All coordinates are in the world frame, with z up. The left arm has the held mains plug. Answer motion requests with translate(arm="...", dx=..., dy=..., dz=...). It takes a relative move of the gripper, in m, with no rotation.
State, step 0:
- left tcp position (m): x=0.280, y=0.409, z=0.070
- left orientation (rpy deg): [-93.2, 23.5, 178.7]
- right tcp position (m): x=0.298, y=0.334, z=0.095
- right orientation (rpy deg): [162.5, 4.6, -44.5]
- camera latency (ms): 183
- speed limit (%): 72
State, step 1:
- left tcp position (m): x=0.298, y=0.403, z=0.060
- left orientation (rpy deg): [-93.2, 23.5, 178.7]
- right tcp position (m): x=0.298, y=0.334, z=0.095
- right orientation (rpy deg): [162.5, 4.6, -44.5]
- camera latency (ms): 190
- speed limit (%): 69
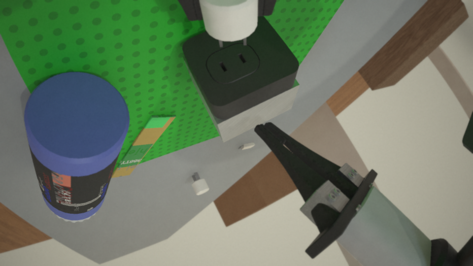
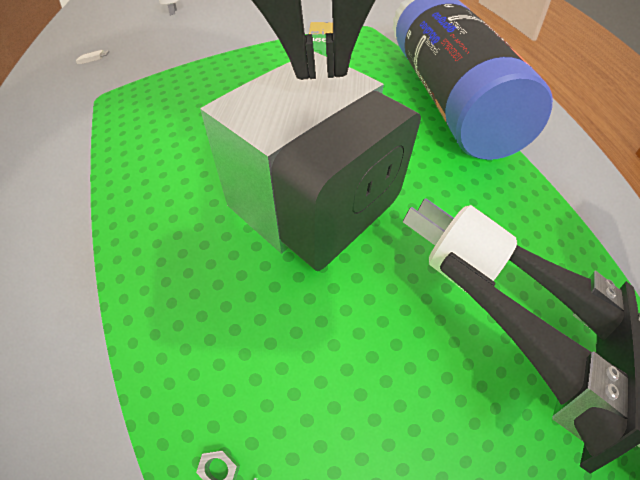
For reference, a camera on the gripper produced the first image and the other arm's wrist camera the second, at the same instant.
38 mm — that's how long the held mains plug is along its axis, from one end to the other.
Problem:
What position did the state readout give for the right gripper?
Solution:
x=0.298, y=0.334, z=0.095

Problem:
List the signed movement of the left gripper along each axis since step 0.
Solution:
x=0.018, y=-0.006, z=-0.010

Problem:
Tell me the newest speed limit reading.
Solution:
69%

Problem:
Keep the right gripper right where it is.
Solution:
translate(arm="right", dx=0.000, dy=0.000, dz=0.000)
